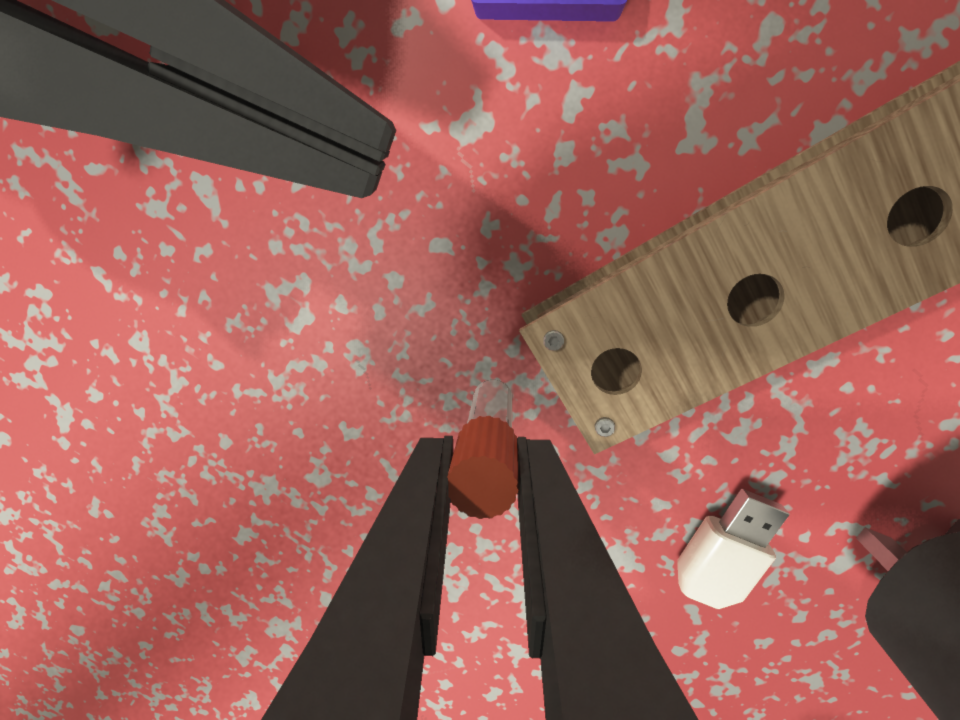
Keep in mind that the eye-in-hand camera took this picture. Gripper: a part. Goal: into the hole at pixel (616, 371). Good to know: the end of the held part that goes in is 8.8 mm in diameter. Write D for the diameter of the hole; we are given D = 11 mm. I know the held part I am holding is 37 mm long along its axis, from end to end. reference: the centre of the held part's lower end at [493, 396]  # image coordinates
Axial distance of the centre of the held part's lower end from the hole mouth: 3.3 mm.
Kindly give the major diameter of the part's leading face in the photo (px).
35 px
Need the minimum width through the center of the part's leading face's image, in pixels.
32 px
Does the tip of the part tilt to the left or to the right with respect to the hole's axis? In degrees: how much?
left, 2 degrees
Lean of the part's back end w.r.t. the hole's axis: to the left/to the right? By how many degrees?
right, 2 degrees
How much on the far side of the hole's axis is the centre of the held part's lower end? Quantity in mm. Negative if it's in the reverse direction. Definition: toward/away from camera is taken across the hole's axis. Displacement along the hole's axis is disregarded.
+1.6
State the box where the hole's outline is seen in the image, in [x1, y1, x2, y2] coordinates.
[591, 348, 641, 394]
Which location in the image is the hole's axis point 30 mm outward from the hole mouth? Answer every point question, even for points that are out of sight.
[646, 433]
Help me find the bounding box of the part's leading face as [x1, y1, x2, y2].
[475, 379, 510, 412]
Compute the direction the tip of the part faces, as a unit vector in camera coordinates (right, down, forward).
[0.07, -0.30, 0.95]
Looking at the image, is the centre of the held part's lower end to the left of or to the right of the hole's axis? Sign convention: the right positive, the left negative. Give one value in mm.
-27.7
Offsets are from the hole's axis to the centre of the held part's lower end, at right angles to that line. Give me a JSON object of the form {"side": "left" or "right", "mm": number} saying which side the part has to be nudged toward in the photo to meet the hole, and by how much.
{"side": "right", "mm": 27.7}
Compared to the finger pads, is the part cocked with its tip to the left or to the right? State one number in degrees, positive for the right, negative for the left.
+3
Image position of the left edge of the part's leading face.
[476, 398]
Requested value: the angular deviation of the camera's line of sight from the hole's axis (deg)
21 degrees
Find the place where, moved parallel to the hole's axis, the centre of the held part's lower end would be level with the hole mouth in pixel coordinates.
[494, 390]
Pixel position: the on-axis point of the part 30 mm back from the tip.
[484, 464]
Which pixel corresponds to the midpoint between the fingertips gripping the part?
[484, 452]
